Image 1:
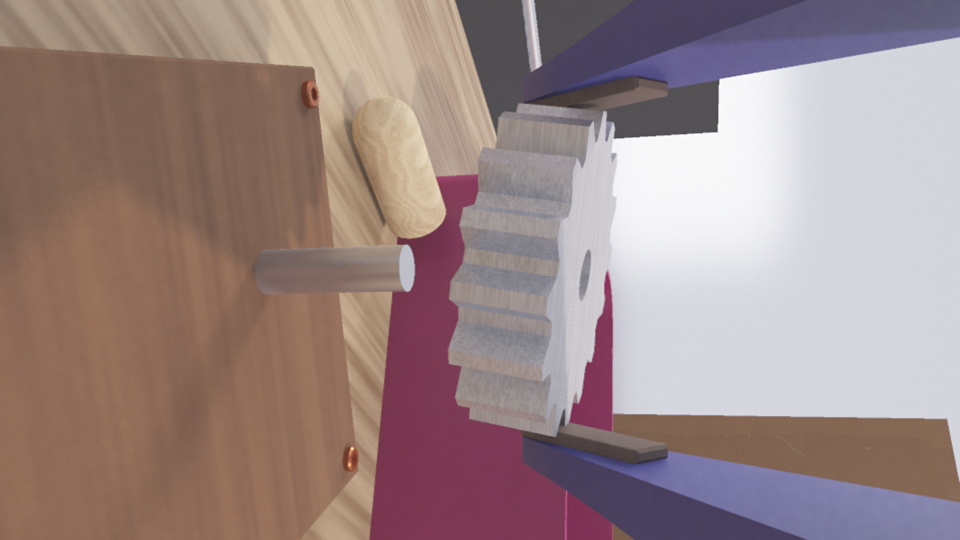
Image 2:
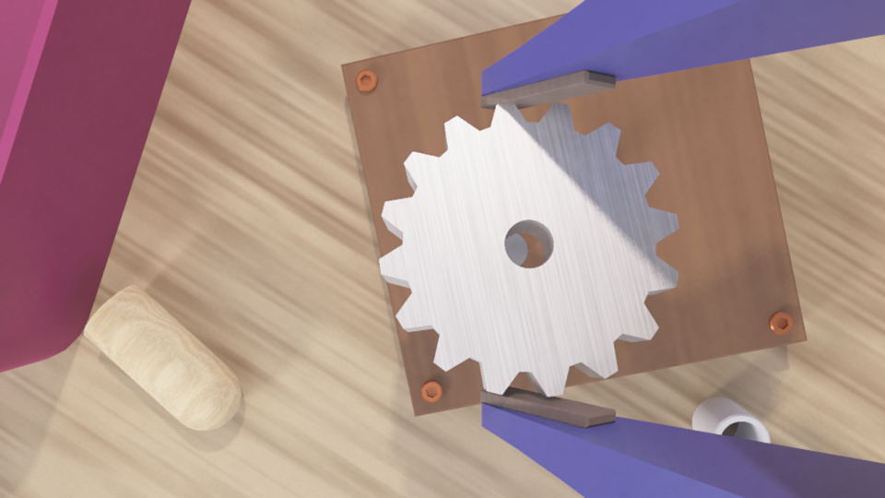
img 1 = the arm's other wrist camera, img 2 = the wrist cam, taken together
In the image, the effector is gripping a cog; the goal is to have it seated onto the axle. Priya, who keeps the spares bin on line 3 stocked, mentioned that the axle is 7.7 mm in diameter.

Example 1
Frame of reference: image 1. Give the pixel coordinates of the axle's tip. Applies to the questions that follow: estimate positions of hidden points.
x=407, y=268
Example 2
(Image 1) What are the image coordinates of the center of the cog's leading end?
x=504, y=263
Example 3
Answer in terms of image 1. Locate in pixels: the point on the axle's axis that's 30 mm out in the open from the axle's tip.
x=588, y=262
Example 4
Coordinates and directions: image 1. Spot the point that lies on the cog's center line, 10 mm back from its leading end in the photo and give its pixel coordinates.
x=565, y=272
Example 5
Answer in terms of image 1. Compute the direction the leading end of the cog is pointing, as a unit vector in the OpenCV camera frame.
[-0.95, -0.15, 0.29]
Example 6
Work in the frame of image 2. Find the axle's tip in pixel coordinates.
x=508, y=250
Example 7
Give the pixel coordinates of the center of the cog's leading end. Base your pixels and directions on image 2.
x=522, y=255
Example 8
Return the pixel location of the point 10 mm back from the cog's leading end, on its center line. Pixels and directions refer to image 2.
x=527, y=246
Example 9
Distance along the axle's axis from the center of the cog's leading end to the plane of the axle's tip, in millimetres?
16.9 mm
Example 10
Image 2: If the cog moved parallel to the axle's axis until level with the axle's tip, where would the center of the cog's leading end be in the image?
x=519, y=252
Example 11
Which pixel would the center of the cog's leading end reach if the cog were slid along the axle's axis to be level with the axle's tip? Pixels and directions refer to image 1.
x=402, y=265
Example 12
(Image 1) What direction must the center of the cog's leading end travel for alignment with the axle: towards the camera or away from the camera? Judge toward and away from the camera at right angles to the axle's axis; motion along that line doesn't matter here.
away
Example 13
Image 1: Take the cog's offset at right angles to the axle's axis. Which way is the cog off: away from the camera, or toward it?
toward
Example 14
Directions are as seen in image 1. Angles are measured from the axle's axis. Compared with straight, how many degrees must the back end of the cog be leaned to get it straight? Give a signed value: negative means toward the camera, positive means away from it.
+3°
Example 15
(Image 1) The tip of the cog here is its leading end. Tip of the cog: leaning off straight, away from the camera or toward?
Away
